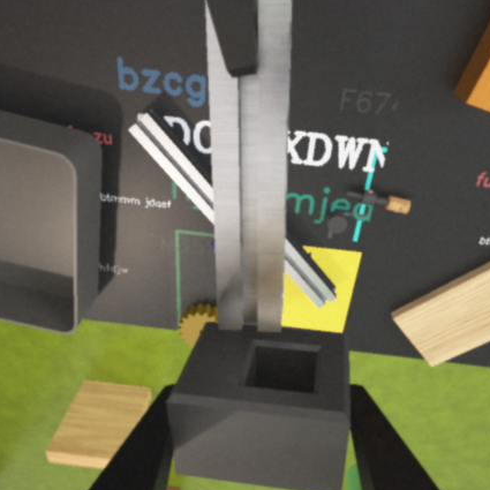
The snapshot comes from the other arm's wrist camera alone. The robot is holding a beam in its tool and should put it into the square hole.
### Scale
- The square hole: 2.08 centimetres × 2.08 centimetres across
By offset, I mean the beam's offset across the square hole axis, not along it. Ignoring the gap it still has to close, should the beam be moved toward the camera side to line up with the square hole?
Yes
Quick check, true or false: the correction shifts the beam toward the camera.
True
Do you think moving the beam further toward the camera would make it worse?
No
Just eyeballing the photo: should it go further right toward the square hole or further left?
It should go further right.
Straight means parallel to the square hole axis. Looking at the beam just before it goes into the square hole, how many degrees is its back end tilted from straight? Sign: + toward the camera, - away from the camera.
-4°
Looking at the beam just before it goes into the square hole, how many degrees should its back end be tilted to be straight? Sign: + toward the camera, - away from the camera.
+4°
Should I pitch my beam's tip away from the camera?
Yes.
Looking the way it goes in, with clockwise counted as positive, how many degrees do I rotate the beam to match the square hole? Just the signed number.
+4
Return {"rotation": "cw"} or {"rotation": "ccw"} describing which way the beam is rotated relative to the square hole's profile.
{"rotation": "ccw"}
